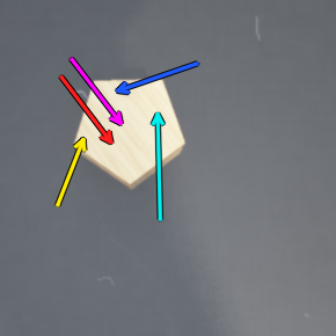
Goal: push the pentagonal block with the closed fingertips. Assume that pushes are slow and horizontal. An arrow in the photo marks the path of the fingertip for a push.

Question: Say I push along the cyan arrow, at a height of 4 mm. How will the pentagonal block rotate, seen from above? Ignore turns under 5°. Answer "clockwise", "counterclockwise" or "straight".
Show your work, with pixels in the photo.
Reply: The push goes from [160, 219] to [157, 114].
In the photo, it goes mostly up.
The center of mass is at [129, 132]. Projected to the push's height, it's at [130, 137].
The push's line passes right of the center of mass.
Pushing up, right of the center of mass, turns it counterclockwise.
Answer: counterclockwise
